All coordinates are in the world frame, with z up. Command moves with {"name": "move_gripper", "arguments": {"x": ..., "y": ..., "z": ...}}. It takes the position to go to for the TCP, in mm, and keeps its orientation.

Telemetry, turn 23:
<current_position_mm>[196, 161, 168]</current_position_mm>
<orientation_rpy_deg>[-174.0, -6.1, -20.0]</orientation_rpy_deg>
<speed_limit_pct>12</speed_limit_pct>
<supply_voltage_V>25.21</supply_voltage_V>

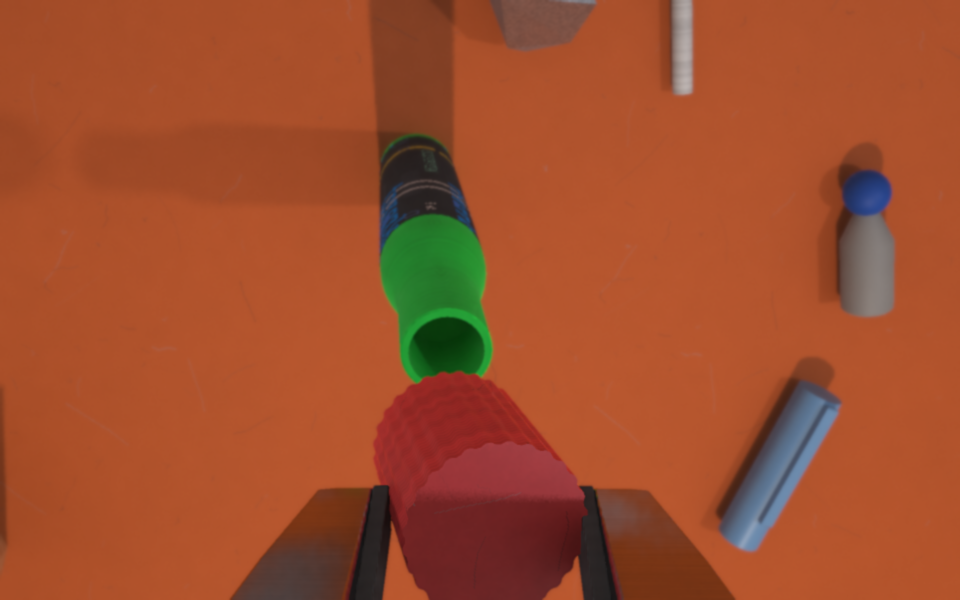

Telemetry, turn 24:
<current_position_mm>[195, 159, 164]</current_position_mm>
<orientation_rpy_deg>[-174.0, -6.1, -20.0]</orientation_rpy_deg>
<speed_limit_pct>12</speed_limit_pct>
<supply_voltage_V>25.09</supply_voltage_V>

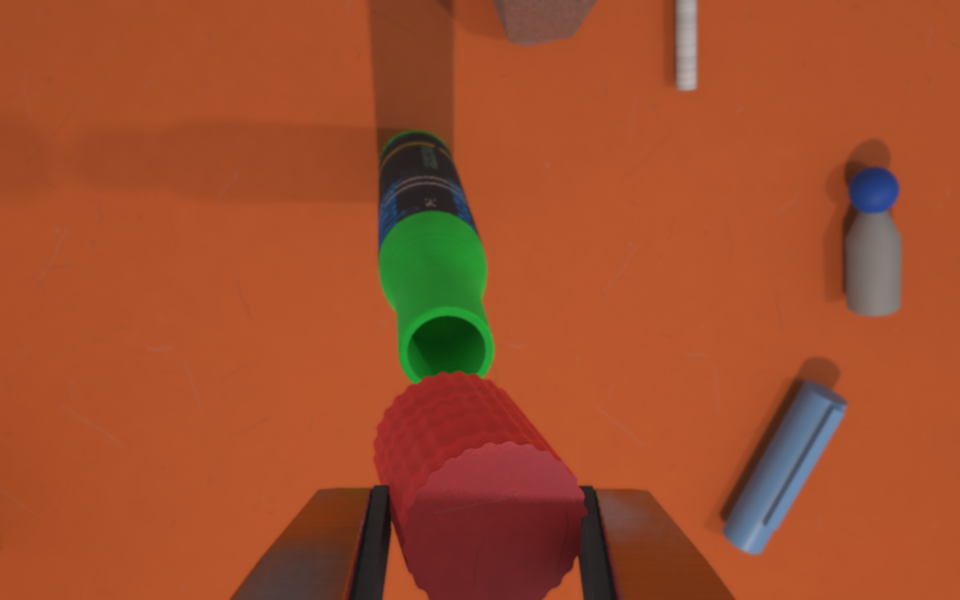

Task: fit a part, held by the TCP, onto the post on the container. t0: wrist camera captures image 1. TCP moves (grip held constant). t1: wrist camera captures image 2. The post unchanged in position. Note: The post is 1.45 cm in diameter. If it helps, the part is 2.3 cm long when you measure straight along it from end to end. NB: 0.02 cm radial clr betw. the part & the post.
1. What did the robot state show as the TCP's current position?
[195, 159, 164]

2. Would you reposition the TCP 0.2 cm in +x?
{"name": "move_gripper", "arguments": {"x": 197, "y": 159, "z": 164}}
